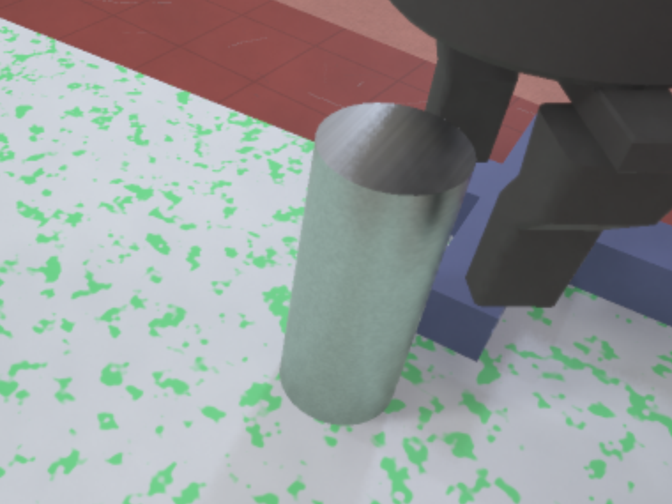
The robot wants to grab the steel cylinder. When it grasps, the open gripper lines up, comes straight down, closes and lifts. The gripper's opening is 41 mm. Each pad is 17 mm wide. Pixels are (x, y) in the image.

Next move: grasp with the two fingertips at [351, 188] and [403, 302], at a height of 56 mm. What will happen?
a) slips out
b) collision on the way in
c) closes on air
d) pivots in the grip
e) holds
e
